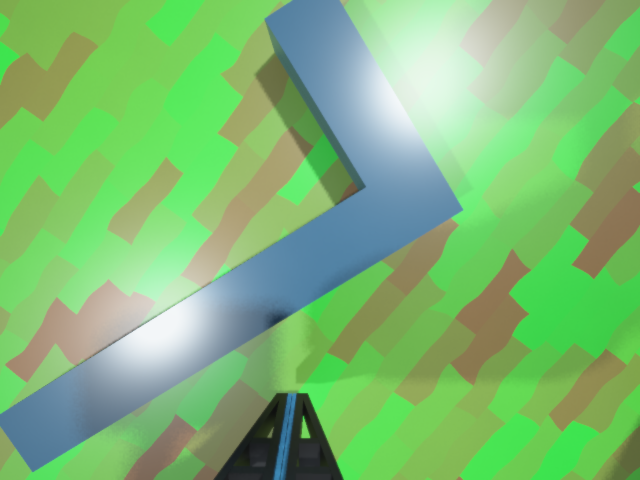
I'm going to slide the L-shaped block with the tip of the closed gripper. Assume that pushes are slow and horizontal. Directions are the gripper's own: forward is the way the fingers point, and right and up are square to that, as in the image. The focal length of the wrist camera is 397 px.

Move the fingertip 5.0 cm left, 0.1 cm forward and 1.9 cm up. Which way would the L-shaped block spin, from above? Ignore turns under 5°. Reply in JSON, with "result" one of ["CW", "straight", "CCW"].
{"result": "CW"}
